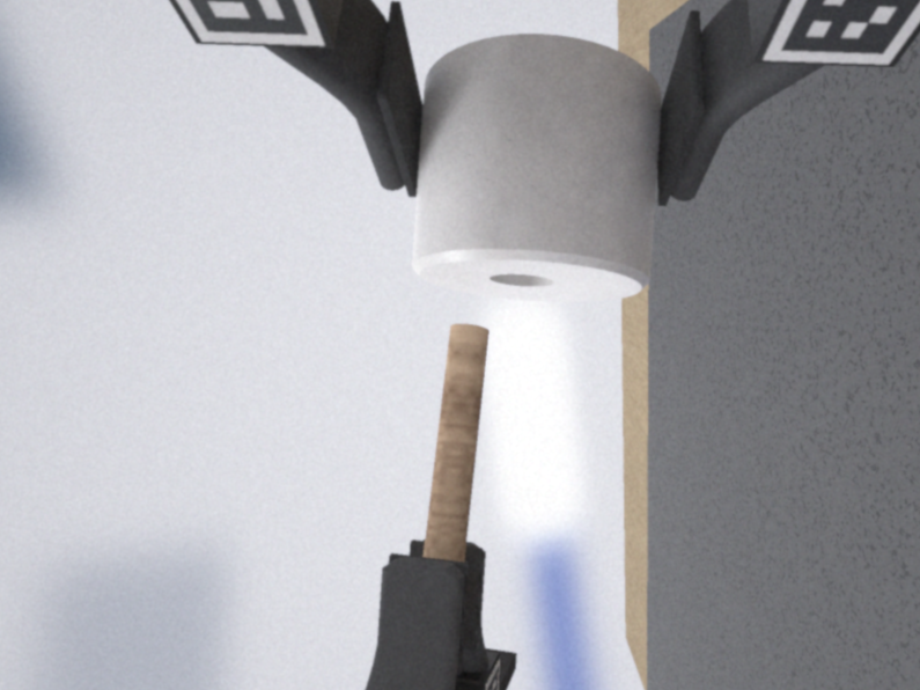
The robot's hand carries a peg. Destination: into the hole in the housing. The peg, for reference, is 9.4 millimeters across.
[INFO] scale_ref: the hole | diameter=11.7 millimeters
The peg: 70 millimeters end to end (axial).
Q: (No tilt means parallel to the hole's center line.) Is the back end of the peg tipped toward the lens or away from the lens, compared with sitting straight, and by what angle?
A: Toward the lens, 8°
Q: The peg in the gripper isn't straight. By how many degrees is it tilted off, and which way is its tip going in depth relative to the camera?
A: 8°, tip away from the camera
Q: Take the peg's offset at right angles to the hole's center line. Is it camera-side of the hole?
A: No.
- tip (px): (470, 328)
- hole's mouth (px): (522, 280)
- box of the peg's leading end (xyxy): [450, 323, 489, 333]
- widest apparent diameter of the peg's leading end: 39 px
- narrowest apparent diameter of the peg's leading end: 9 px
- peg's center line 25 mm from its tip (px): (458, 433)
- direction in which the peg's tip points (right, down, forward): [0.10, -0.99, 0.14]
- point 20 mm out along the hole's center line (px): (514, 392)
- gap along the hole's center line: 5.8 mm
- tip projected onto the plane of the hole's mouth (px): (471, 304)
